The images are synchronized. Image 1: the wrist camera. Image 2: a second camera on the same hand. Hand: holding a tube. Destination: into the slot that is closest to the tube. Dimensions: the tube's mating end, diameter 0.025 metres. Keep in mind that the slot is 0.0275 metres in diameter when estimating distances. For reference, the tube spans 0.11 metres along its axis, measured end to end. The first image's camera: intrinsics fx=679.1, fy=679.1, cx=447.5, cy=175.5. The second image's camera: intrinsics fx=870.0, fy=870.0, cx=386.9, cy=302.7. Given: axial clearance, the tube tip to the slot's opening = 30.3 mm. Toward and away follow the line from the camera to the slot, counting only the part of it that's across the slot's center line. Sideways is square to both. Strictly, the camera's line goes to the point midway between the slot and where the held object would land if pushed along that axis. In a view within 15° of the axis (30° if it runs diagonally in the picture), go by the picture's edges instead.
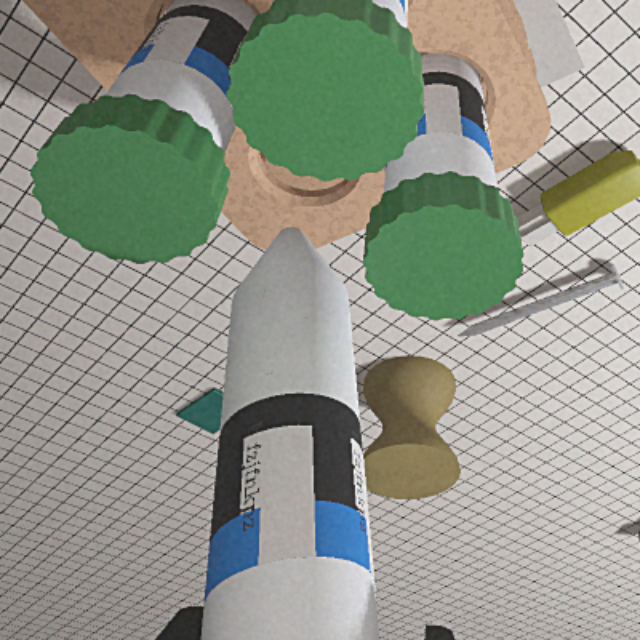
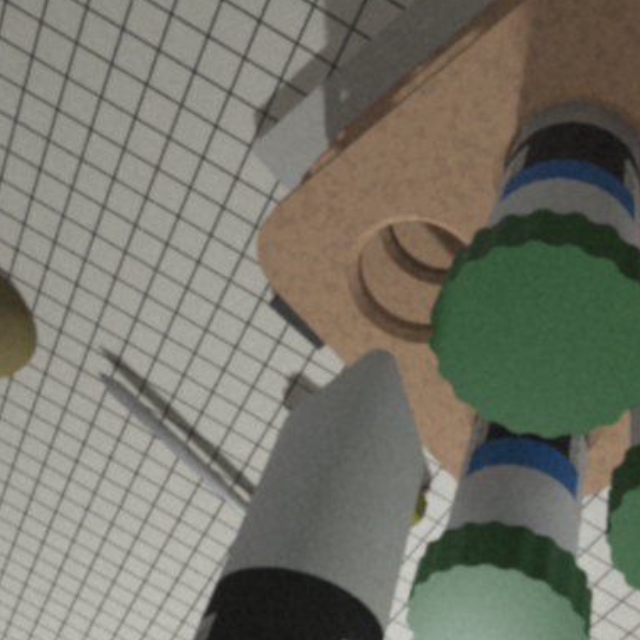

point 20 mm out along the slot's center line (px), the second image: (393, 330)
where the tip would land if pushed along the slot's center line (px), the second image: (416, 283)
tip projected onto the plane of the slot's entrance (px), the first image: (307, 163)
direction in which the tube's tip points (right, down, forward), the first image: [-0.18, -0.60, 0.78]
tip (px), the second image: (380, 361)
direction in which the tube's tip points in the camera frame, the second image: [0.21, -0.62, 0.76]
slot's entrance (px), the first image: (305, 163)
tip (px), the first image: (291, 236)
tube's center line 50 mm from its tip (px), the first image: (291, 413)
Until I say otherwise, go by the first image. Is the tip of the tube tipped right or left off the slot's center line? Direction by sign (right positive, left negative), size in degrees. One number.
-8
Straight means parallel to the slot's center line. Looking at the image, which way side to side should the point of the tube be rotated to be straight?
Right
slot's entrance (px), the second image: (416, 282)
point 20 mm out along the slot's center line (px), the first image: (295, 209)
